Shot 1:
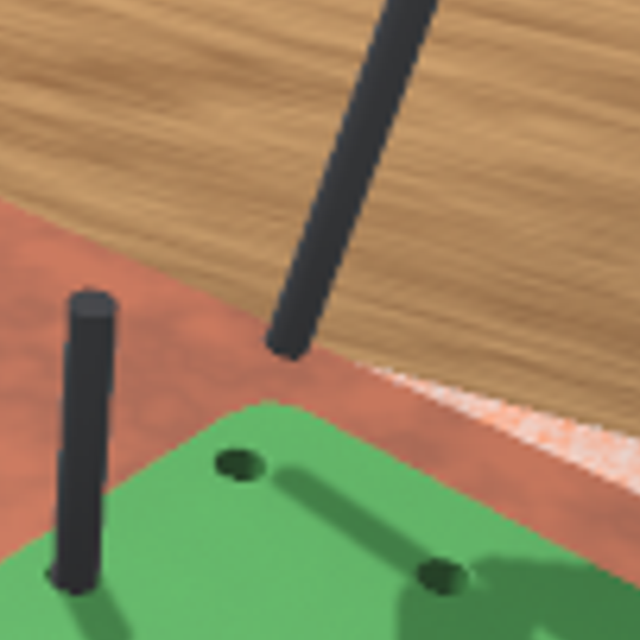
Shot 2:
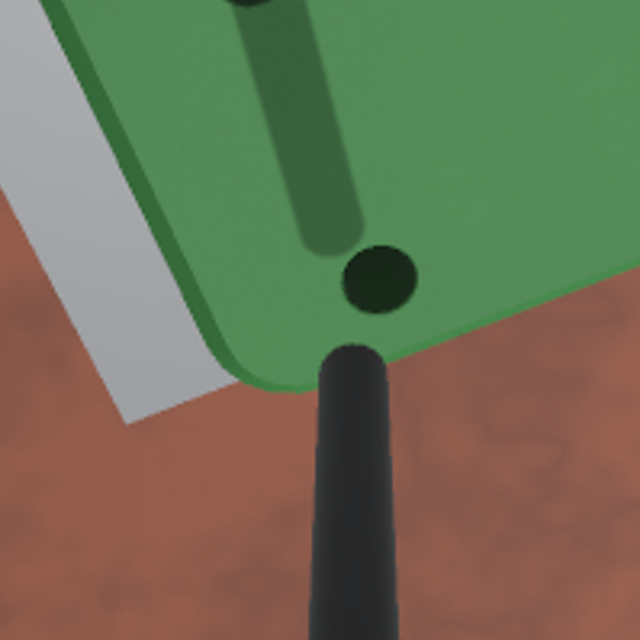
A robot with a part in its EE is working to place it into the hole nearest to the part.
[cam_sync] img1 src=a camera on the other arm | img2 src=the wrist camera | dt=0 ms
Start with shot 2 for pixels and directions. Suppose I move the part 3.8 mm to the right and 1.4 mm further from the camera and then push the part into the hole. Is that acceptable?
Not yet. Tilt the part's back end 4.5 degrees to the right and 10.3 degrees further from the camera, pivoting on its tip. Then make that move, and push it straight in.
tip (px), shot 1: (286, 344)
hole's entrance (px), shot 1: (241, 464)
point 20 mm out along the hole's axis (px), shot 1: (256, 319)
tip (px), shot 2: (353, 376)
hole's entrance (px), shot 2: (379, 280)
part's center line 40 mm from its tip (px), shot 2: (353, 633)
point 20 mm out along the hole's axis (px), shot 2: (414, 406)
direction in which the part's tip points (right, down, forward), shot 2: [-0.01, -0.42, 0.91]
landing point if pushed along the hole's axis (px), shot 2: (330, 278)
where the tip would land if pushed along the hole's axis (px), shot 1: (273, 457)
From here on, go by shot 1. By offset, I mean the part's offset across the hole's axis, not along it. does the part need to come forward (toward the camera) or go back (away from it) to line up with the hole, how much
forward, 1.9 mm
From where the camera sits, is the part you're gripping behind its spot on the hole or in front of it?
Behind
